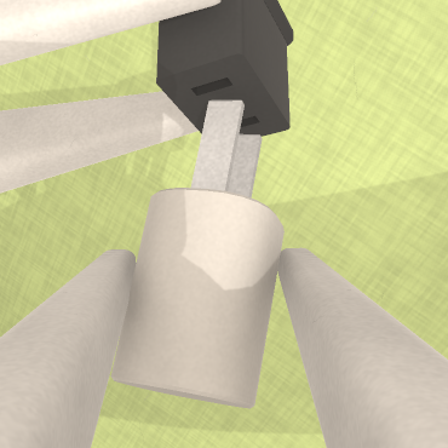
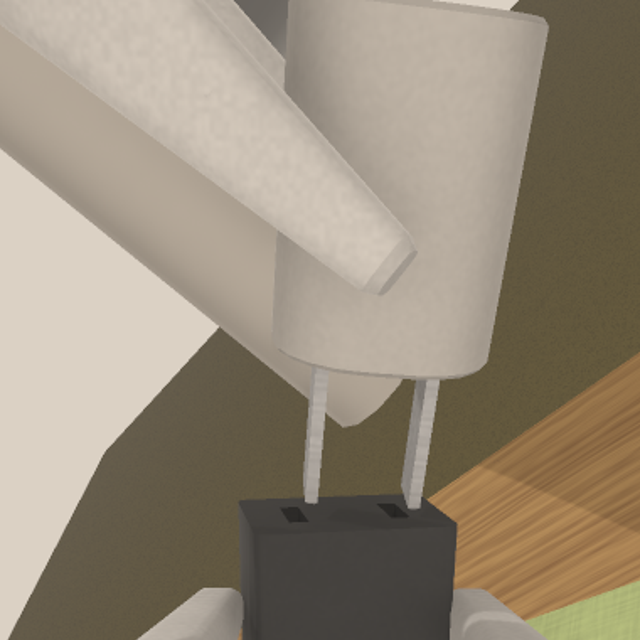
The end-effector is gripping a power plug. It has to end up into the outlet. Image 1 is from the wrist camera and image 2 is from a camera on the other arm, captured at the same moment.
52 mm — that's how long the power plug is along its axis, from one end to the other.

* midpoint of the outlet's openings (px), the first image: (226, 106)
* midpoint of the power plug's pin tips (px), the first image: (237, 118)
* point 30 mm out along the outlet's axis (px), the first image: (227, 256)
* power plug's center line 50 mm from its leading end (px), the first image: (184, 385)
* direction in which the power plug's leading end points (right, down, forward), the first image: [0.19, -0.96, 0.22]
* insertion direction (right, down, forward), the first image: [0.01, -0.94, 0.35]
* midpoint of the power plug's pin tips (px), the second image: (360, 496)
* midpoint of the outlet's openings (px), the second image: (343, 512)
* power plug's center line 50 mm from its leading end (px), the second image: (415, 24)
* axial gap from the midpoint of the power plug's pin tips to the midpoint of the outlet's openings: 0.17 cm
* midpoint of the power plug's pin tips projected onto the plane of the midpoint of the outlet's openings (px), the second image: (359, 509)
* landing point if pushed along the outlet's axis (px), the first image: (236, 111)

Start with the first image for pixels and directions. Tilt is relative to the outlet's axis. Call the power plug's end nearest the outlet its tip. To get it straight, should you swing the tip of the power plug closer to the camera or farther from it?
farther

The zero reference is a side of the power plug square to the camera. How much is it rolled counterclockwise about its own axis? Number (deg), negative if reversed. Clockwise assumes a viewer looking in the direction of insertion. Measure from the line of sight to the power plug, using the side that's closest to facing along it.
22

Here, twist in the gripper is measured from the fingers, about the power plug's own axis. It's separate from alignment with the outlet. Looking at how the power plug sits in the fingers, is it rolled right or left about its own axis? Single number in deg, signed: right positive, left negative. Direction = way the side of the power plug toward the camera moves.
-19

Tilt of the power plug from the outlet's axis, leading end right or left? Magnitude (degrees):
right, 11°

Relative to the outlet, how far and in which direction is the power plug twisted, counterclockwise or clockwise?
It's twisted 8° clockwise.

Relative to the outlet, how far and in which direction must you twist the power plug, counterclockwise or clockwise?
Twist it 8° counterclockwise.

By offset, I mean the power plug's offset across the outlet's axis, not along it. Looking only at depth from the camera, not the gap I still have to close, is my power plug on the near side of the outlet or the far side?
It's on the far side.
